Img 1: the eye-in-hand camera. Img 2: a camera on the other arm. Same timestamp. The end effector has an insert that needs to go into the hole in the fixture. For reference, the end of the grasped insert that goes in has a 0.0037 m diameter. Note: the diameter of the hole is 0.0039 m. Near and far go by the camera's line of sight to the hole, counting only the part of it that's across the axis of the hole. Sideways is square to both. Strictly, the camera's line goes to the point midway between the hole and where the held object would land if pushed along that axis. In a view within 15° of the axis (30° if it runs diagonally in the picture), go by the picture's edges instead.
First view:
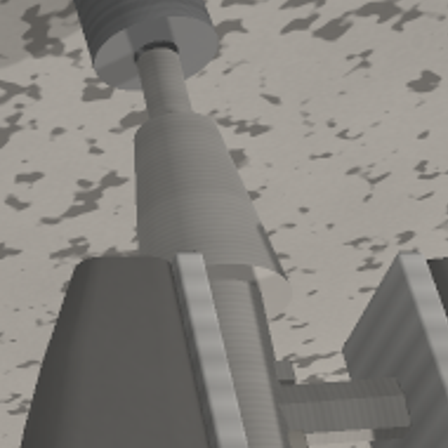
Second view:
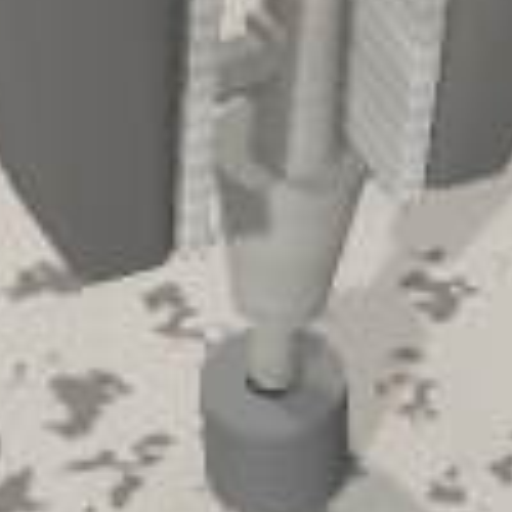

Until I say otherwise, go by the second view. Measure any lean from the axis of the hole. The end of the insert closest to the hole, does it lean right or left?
It leans left.
